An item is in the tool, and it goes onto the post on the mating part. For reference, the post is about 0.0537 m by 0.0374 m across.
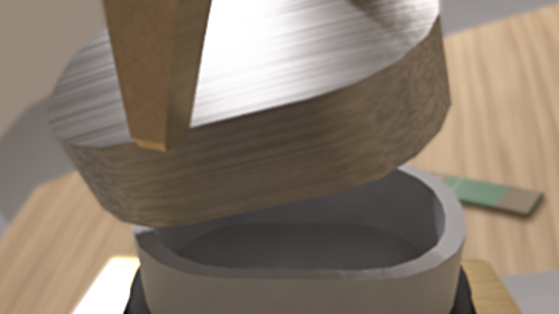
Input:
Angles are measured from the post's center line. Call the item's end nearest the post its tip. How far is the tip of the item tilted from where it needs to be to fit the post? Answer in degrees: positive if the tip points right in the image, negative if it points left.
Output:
+15°
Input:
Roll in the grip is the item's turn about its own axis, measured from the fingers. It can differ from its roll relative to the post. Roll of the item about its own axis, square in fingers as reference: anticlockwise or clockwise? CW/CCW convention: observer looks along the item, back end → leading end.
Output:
Anticlockwise
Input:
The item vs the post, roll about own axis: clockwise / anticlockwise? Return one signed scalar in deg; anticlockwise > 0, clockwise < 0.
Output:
2
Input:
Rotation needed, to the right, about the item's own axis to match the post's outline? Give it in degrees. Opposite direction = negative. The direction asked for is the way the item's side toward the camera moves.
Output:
-2
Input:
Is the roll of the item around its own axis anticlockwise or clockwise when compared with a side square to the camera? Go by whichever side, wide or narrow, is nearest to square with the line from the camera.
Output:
Clockwise
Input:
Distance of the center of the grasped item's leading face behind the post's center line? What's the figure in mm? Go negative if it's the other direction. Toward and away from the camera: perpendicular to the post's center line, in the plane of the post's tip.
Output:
2
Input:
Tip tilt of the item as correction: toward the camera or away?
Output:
As correction, the tip should be tilted 13° toward the camera.
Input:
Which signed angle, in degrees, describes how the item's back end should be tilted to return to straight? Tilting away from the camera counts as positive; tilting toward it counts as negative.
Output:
+13°
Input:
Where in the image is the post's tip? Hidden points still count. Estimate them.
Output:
x=299, y=207
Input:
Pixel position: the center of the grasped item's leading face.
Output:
x=262, y=115
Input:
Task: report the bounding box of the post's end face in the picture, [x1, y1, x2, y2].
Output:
[133, 154, 465, 280]
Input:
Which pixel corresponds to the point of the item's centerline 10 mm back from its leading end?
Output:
x=242, y=62
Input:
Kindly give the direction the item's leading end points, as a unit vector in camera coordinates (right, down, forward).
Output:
[0.25, 0.64, 0.72]
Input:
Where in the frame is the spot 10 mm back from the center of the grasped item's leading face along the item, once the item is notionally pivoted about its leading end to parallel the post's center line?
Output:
x=260, y=53
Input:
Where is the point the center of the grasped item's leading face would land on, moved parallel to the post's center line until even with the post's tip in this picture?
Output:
x=265, y=200
